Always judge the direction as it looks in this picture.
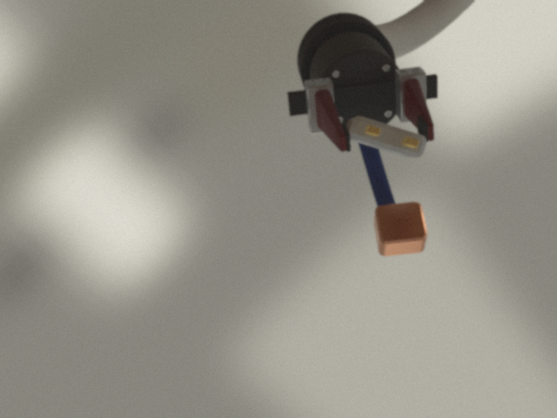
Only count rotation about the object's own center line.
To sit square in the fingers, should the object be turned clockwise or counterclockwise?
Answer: Counterclockwise
